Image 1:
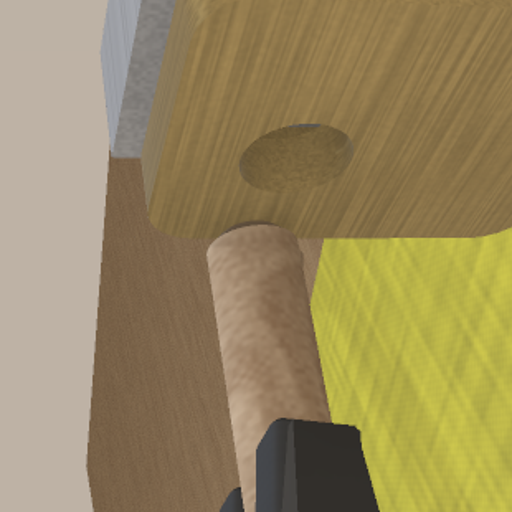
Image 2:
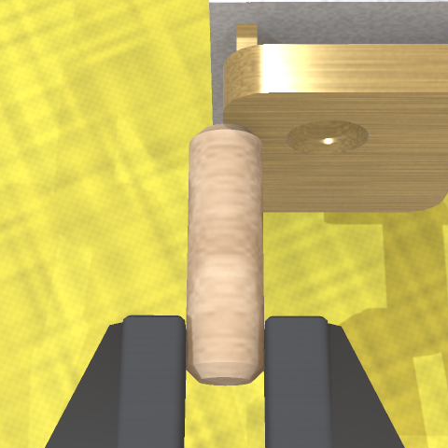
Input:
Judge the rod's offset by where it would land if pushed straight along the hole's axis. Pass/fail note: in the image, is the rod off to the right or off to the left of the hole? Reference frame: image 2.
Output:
Off to the left
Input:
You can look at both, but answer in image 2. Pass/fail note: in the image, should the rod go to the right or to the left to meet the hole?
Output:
To the right
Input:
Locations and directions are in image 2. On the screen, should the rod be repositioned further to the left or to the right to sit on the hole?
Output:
It should be repositioned further to the right.
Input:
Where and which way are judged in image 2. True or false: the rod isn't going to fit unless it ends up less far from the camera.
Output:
False
